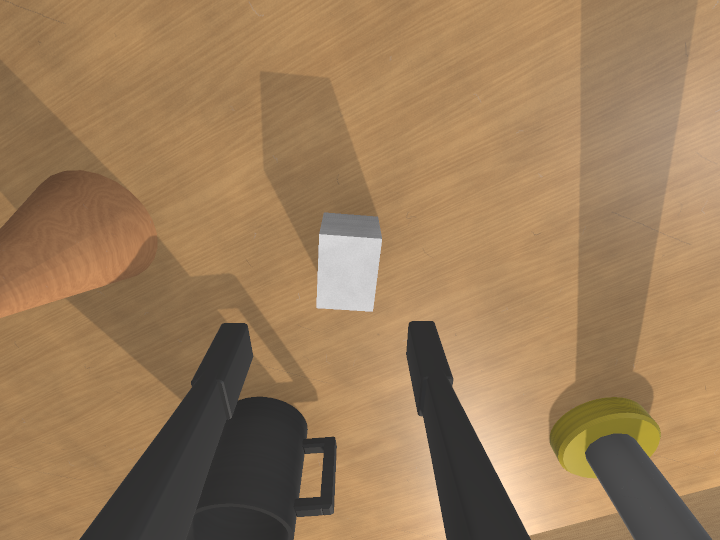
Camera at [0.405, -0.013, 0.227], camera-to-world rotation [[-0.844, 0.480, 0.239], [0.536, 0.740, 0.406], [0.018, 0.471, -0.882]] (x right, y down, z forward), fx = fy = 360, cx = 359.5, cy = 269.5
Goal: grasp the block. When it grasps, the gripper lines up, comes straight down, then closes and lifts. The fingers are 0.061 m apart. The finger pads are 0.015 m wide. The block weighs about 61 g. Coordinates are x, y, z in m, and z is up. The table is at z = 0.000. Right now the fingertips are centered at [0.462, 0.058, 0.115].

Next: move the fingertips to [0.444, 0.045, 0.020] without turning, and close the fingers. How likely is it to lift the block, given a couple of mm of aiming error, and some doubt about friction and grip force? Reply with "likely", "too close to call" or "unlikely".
unlikely

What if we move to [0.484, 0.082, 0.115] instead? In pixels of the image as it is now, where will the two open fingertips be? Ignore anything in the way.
[247, 399] and [388, 397]

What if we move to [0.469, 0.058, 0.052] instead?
[268, 272] and [379, 271]
